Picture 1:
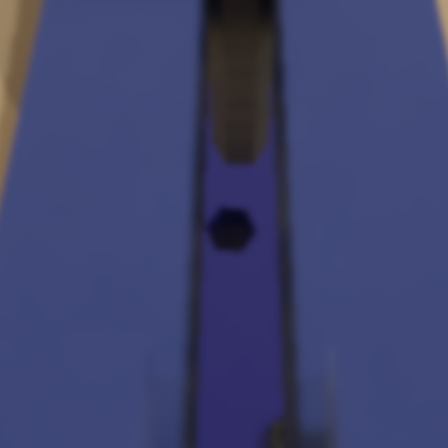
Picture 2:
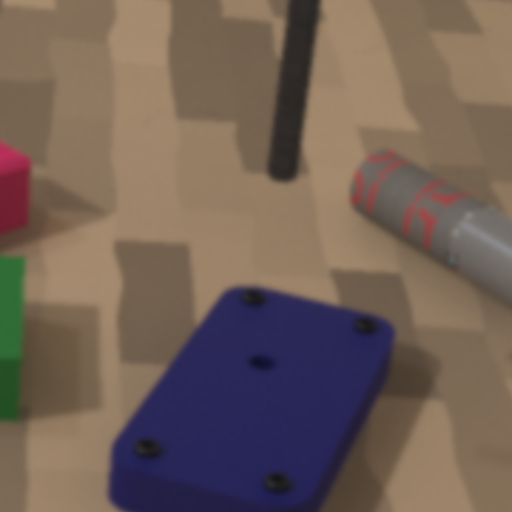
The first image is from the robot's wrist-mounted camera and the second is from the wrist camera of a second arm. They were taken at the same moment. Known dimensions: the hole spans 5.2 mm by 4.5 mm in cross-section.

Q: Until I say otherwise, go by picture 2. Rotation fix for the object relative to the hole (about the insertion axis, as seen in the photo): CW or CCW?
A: CW

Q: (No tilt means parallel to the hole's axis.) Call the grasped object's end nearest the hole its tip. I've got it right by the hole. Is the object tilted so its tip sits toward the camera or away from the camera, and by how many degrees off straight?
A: Tip toward the camera, 4.3°

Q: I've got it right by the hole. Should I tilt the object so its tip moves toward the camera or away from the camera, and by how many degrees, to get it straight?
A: Tip away from the camera, 4.3°

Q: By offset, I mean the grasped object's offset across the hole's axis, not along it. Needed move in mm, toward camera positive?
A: 2.2 mm

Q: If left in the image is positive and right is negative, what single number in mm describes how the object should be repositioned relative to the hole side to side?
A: -0.7 mm
